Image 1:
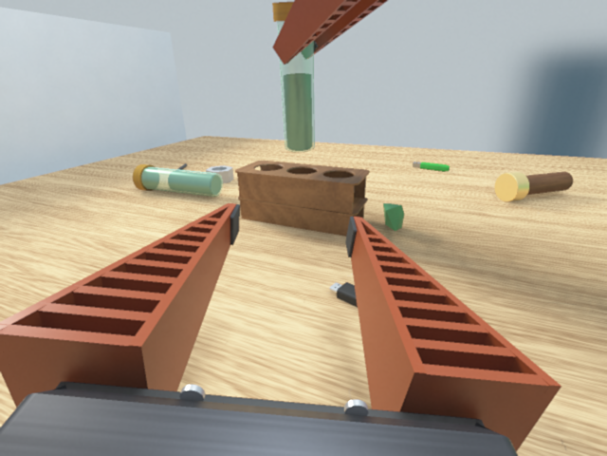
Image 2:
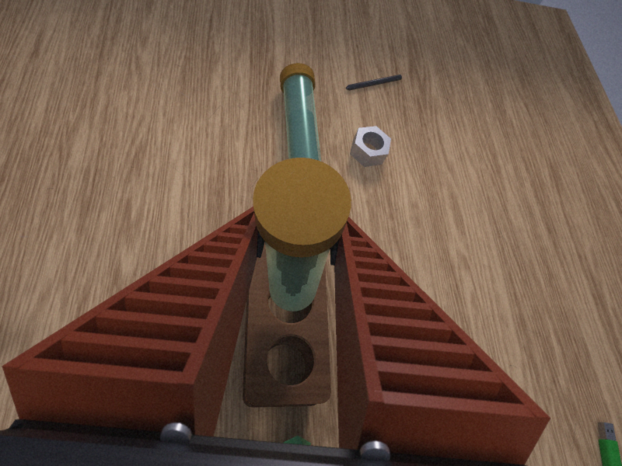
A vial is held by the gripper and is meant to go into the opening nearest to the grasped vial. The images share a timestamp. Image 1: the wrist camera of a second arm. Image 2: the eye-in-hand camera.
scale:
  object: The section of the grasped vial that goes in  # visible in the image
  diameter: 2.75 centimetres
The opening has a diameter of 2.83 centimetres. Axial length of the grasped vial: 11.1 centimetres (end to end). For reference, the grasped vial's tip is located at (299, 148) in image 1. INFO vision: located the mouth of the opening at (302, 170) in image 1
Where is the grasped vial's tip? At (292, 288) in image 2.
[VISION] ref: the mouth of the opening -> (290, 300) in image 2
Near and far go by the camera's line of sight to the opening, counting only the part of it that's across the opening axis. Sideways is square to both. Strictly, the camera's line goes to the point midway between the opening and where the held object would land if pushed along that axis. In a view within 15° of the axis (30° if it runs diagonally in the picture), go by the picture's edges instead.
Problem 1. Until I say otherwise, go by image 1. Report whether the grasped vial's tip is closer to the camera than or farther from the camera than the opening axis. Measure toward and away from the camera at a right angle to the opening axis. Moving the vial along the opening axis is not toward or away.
Closer
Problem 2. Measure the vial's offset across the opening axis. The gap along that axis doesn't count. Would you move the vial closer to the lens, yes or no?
No
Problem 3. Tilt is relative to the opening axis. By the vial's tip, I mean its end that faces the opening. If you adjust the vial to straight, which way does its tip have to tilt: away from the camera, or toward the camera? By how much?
Toward the camera, 8 degrees
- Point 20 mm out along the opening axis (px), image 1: (302, 148)
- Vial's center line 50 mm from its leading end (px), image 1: (297, 90)
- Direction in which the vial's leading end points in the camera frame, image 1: [0.03, 0.84, 0.54]
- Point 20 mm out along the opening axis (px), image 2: (296, 291)
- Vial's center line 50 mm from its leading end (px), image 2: (296, 259)
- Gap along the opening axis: 21 mm
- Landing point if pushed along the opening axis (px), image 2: (287, 298)
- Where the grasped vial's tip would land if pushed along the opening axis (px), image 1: (300, 170)
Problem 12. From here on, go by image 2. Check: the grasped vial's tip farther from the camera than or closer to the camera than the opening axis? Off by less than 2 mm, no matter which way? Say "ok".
ok
